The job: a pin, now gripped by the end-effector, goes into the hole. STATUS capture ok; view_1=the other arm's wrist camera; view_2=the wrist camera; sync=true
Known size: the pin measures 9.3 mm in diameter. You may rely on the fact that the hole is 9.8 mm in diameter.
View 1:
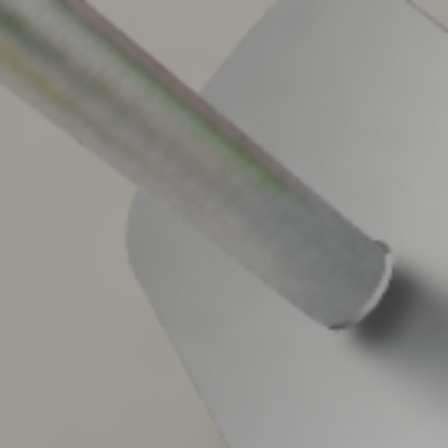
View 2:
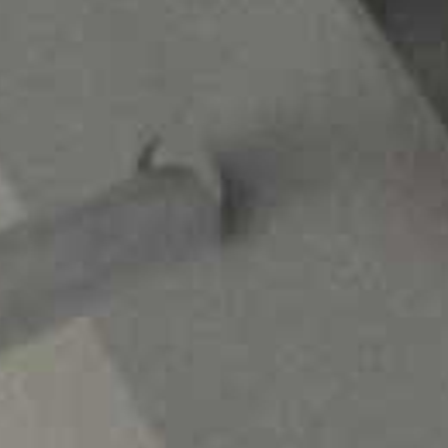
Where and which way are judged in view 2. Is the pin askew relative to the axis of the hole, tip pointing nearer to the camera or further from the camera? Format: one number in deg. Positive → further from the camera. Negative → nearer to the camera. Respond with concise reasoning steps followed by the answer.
If it were straight, the pin would be seen about 41° from end-on
It's seen about 37° from end-on
Its tail end leans 41 - 37 = 4° nearer to the camera, so its tip points further from the camera
So: 4
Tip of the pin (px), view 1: (347, 283)
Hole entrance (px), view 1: (356, 285)
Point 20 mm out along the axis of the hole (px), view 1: (191, 176)
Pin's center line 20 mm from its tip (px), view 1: (191, 159)
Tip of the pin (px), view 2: (176, 213)
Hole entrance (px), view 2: (177, 185)
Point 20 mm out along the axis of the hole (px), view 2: (32, 246)
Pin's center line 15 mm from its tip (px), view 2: (78, 257)
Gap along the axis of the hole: 2.3 mm
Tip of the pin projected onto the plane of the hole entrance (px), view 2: (191, 207)
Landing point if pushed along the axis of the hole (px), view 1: (365, 295)
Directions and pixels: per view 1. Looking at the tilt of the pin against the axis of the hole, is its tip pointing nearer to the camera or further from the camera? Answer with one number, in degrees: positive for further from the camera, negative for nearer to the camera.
1
